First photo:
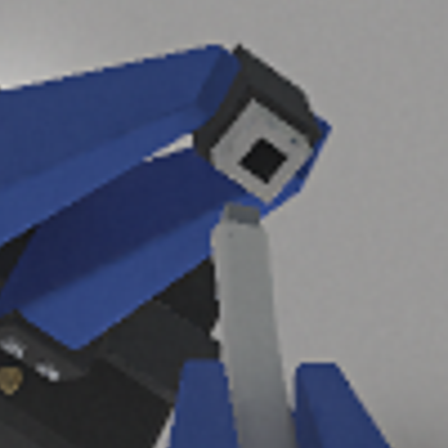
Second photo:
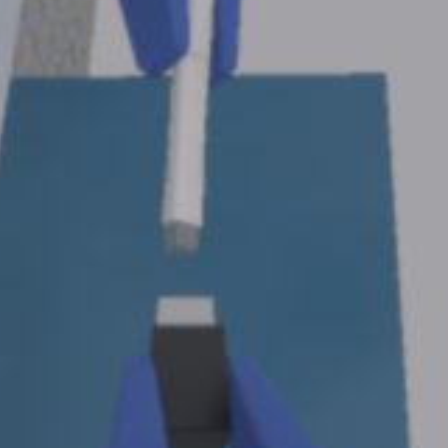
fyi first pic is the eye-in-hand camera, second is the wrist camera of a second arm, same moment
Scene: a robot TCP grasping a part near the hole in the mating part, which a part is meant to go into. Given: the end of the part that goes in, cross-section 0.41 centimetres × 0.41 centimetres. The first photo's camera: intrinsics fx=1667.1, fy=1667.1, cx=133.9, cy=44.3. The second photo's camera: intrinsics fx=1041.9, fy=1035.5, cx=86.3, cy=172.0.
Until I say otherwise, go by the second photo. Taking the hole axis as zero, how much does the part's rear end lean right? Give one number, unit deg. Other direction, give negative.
+6
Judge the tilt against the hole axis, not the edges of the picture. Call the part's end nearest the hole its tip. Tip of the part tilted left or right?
Left
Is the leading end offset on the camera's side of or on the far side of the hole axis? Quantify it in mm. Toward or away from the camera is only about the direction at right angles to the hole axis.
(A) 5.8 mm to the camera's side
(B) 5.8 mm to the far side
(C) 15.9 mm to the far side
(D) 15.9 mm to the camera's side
A
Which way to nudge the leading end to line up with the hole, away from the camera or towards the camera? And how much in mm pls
Away, 5.8 mm
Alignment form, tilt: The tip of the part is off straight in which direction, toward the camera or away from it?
The tip is off straight by 9° away from the camera.
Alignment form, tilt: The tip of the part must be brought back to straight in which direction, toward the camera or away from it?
The tip must be brought back 9° toward the camera.
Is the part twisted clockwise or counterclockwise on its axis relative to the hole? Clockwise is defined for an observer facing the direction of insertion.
Counterclockwise
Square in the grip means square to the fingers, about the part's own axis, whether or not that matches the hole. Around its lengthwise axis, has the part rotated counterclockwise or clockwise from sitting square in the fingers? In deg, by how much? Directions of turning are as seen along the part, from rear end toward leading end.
Hard to tell from this view: somewhere between 27° clockwise and 6° counterclockwise. I'd look again from closer, or from another side.
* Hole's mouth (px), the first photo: x=263, y=160
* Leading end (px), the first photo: x=237, y=217
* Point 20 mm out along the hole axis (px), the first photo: x=282, y=222
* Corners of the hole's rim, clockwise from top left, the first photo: x=260, y=136, x=289, y=156, x=266, y=184, x=237, y=164
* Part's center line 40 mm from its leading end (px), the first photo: x=260, y=436
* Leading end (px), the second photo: x=180, y=251
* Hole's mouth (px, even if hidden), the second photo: x=183, y=308
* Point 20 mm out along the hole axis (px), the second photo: x=177, y=210
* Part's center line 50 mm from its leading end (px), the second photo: x=193, y=8
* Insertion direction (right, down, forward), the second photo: [0.00, 0.82, -0.57]
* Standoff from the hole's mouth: 8.1 mm
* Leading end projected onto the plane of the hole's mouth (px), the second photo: x=183, y=292
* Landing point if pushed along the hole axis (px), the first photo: x=232, y=192
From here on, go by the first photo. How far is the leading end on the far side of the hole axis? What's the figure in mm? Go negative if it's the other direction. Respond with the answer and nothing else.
+3.2
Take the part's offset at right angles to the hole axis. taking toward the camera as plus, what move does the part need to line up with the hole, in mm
+3.2 mm
